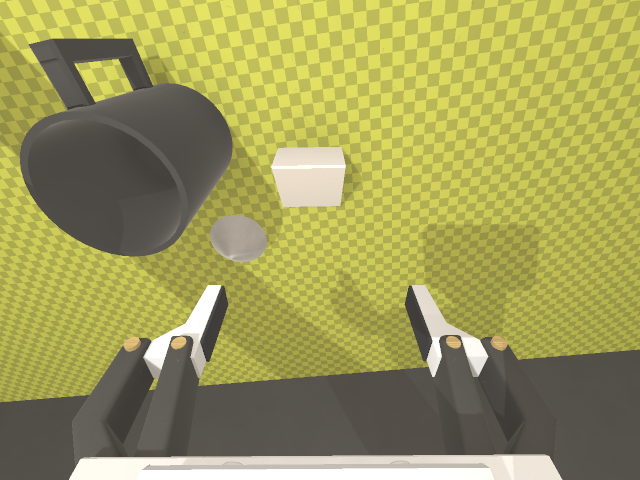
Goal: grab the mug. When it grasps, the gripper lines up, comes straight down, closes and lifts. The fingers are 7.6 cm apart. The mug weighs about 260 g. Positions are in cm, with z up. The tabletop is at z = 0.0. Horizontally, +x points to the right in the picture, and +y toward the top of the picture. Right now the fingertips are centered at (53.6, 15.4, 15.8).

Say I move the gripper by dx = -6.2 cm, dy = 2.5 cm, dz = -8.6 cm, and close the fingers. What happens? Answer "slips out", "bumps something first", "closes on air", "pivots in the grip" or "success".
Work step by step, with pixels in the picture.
Open fingertips: (153, 166) and (277, 166)
Their height above the table: 7.2 cm
Way in: clear.
The fingers overlap it by 3.2 cm from their tips.
Width at the pads: 0.4 cm
Once gripped, the pads press on it head-on.
Weight: about 260 g
Center of mass: (153, 148), 4.0 cm horizontally from the middle of where it's gripped
The pads can hold that.
Answer: success
